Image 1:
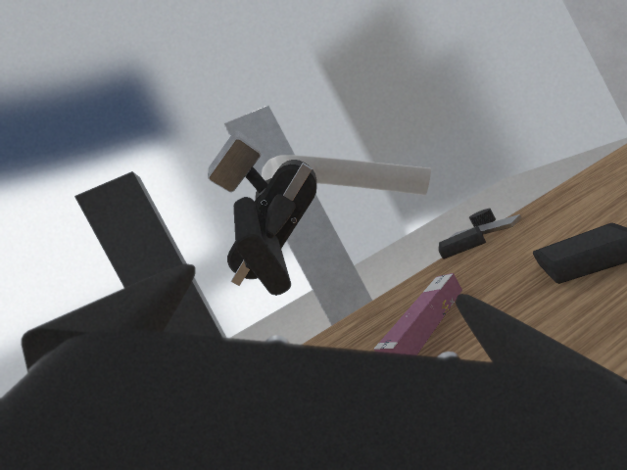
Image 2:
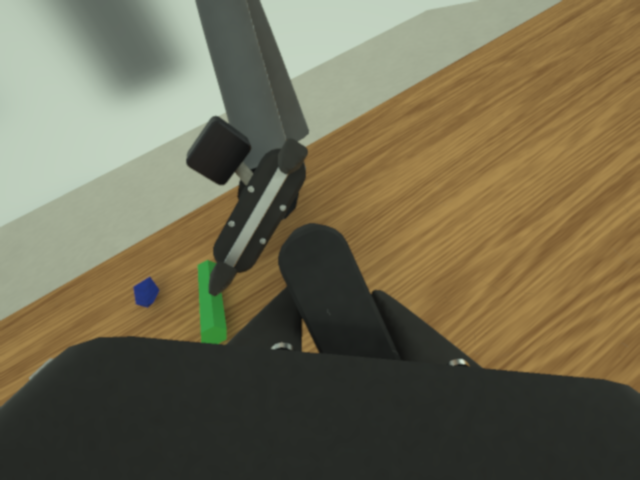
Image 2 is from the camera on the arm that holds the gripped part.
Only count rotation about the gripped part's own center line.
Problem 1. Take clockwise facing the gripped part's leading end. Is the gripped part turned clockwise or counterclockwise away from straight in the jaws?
Clockwise
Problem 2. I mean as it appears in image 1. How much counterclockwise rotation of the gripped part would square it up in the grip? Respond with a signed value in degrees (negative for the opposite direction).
31.8
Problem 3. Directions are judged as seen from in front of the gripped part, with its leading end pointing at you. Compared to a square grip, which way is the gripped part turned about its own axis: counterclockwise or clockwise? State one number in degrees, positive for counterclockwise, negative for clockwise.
-31.8
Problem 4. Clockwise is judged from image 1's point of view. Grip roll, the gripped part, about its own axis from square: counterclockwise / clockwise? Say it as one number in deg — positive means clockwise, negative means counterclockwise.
31.8
